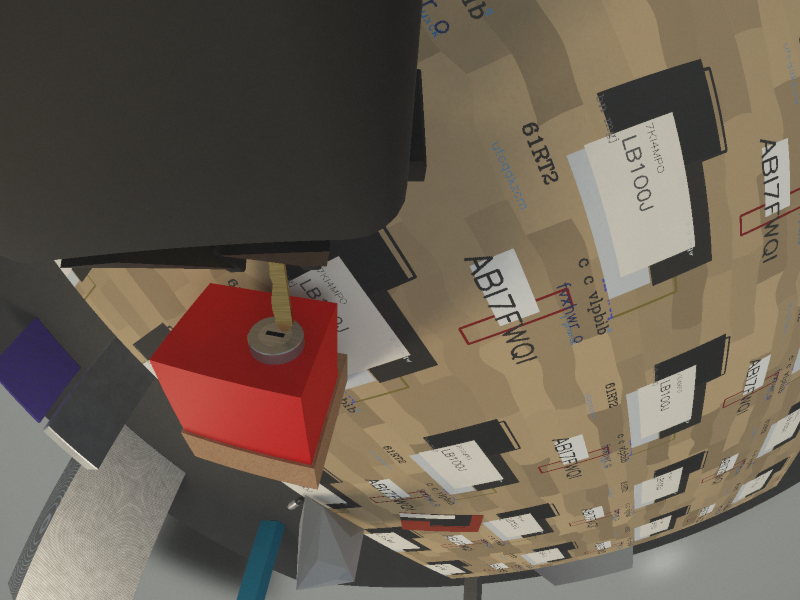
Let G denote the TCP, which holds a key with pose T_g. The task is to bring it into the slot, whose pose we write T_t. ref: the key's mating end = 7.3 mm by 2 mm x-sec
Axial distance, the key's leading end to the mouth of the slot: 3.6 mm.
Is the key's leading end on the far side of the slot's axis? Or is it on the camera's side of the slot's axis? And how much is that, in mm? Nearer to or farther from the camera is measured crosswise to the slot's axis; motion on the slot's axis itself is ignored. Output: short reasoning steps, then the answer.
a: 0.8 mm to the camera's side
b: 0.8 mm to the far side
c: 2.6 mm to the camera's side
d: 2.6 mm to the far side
Tip at (285, 330), slot at (275, 334)
Gap along the axis ≈ 3.6 mm
Pushed straight in, it lands at (285, 337)
Its miss has a component of 4.5 px towards the camera
Scale that way ≈ 1.76 px/mm
Offset = 4.5 / 1.76 = 2.6 mm
Answer: c
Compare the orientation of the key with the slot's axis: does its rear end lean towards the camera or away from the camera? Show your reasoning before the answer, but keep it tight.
If it were straight, the key would be seen about 49° from end-on
It's seen about 57° from end-on
Its rear end leans 57 - 49 = 8° away from the camera, so its tip points towards the camera
Answer: away
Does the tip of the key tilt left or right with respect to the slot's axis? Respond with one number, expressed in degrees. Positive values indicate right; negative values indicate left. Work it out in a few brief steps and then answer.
Tip at (285, 330)
20 mm back along its center line: (277, 282)
If it were straight, that would be at (280, 285)
The difference has a component of 2.7 px left
At about 2.87 px/mm, that's 2.7 / 2.87 = 0.9 mm
Its rear end leans asin(0.9 / 20) = 3° that way, so its tip points right
Answer: 3
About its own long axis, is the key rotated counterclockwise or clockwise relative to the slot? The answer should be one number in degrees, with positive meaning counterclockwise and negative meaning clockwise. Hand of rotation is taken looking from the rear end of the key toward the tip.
7
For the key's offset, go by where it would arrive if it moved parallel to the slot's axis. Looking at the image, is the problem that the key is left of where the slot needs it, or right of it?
It's right of it.
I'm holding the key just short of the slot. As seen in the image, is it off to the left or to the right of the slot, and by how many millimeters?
To the right, 3.9 mm
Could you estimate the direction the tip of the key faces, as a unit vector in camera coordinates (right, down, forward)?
[-0.01, 0.87, 0.50]
